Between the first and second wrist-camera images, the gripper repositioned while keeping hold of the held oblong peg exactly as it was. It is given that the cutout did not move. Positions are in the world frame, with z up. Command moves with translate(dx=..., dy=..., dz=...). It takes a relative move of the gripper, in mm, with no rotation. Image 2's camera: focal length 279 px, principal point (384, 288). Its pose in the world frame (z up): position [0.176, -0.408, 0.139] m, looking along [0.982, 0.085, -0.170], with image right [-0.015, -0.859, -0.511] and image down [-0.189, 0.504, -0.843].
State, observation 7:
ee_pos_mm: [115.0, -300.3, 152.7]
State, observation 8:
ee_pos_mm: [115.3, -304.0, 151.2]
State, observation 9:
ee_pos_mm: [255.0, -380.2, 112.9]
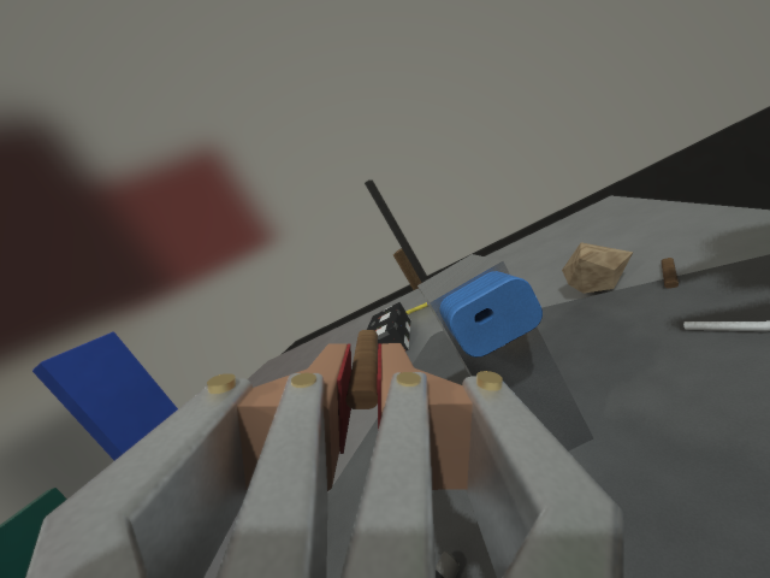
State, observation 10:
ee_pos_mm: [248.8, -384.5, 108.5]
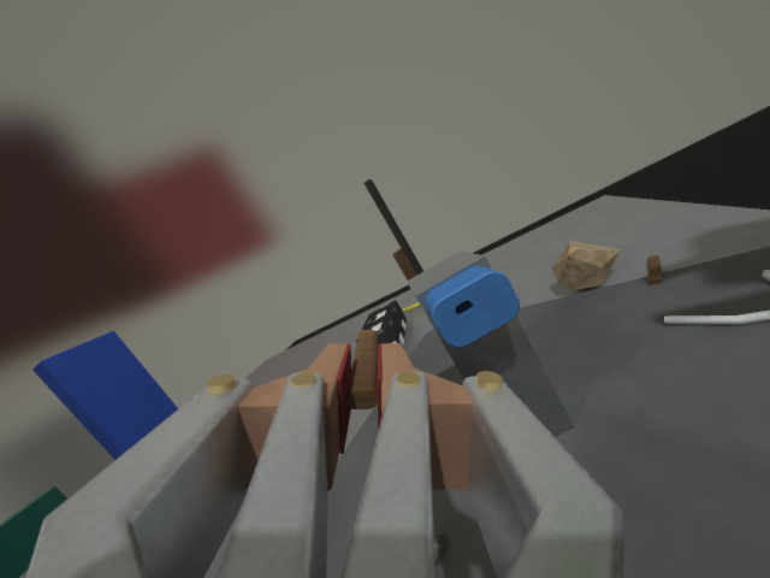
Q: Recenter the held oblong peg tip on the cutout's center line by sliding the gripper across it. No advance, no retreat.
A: translate(dx=0.0, dy=-38.1, dz=-12.8)
